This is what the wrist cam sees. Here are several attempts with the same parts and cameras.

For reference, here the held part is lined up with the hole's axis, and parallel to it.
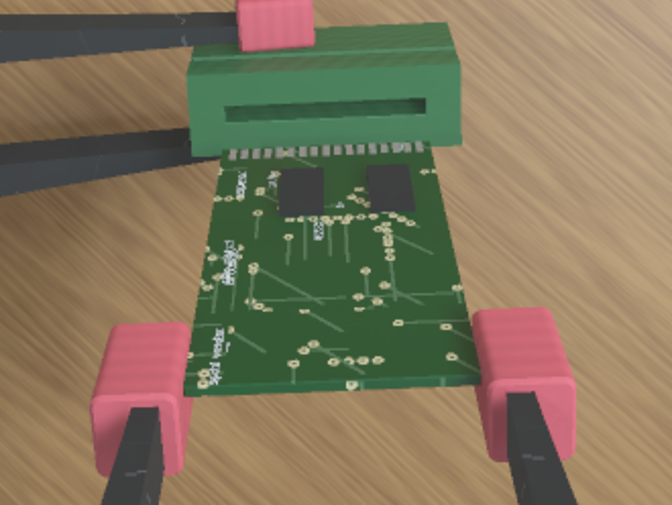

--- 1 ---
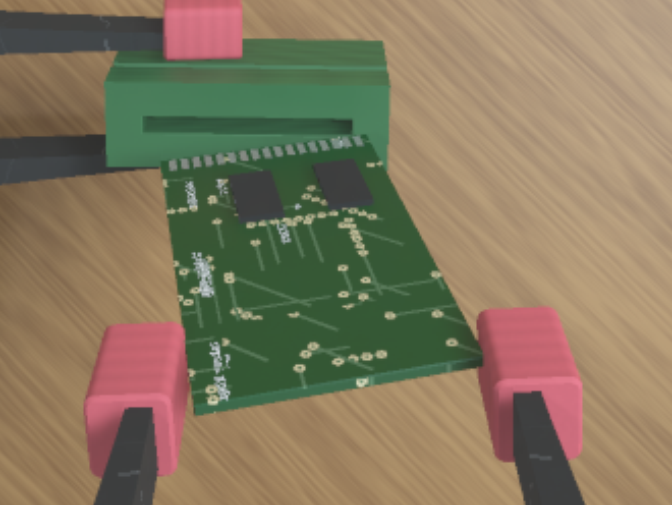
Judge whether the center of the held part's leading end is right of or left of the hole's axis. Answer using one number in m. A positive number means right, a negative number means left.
0.004
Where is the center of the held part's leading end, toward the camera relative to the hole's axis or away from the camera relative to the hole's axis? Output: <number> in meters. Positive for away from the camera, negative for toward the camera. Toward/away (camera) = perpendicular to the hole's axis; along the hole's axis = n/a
0.000
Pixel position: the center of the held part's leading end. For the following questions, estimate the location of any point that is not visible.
x=265, y=151
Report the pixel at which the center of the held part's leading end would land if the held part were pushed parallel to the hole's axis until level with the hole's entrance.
x=266, y=130

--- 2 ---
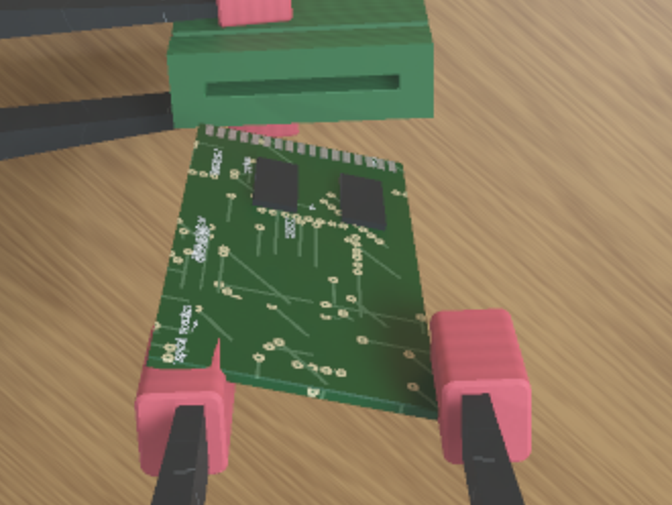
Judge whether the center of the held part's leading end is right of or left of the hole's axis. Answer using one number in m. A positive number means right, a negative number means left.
0.000
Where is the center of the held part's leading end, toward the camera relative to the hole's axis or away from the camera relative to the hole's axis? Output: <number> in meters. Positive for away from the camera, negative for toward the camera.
-0.002
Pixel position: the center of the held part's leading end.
x=300, y=146
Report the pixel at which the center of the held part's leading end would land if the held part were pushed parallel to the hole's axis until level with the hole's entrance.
x=300, y=77

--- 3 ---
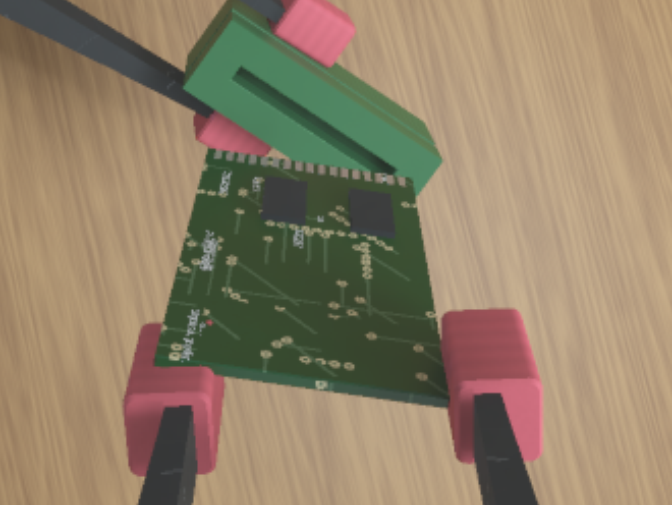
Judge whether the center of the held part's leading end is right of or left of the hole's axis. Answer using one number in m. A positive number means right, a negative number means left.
-0.002
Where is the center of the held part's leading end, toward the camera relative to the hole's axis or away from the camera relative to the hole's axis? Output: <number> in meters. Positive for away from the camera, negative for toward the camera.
-0.002
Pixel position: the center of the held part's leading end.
x=309, y=166
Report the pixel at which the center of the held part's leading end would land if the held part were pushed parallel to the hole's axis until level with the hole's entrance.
x=301, y=120

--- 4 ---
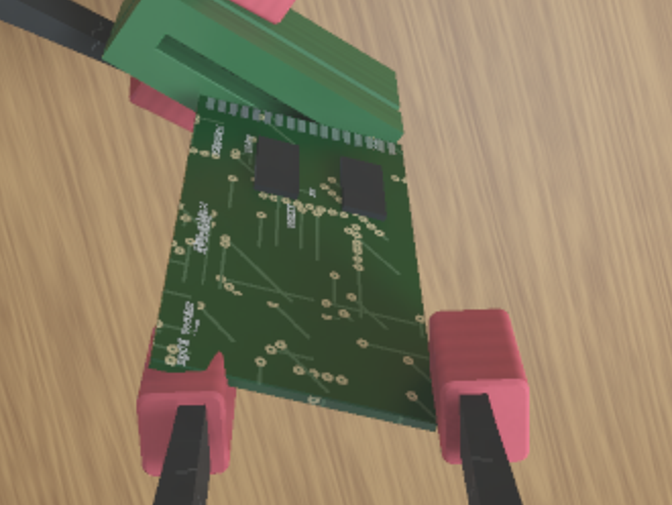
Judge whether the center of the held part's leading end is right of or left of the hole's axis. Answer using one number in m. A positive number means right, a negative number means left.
0.008
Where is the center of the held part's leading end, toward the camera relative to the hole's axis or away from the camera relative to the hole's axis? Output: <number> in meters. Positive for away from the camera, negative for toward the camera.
0.004
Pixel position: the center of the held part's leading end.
x=300, y=123
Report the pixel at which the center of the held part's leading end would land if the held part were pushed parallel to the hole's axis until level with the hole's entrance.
x=300, y=121

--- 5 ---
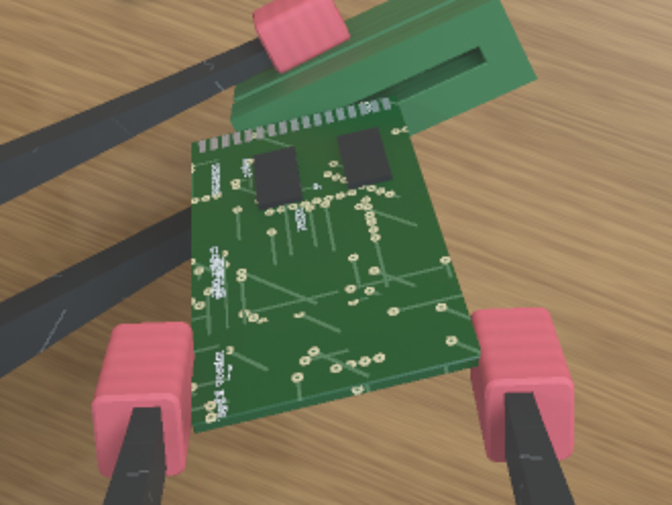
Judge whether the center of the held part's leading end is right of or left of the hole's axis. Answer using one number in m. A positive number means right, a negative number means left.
-0.015
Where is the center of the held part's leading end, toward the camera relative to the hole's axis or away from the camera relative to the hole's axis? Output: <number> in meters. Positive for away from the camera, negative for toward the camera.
0.002
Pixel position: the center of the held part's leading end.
x=294, y=122
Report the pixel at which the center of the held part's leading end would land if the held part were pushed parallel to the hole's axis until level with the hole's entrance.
x=294, y=118

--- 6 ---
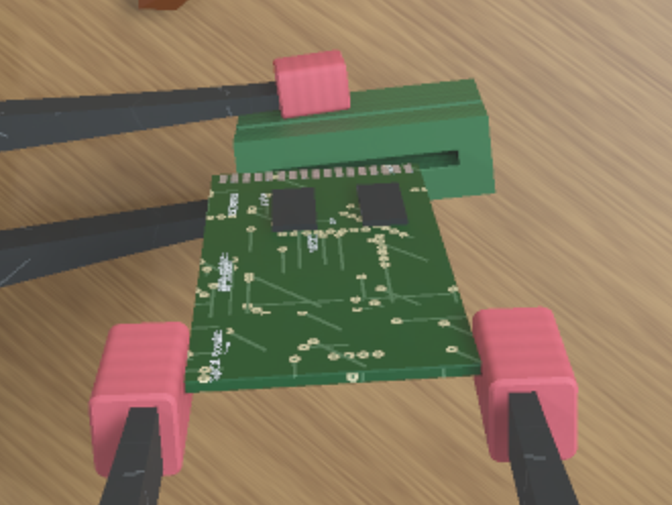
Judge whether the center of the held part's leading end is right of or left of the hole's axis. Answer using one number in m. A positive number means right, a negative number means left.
-0.009
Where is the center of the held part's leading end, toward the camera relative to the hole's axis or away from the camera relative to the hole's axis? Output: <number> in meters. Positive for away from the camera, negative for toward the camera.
-0.011
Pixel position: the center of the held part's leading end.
x=315, y=173
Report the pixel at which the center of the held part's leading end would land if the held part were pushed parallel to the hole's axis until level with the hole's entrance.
x=316, y=117
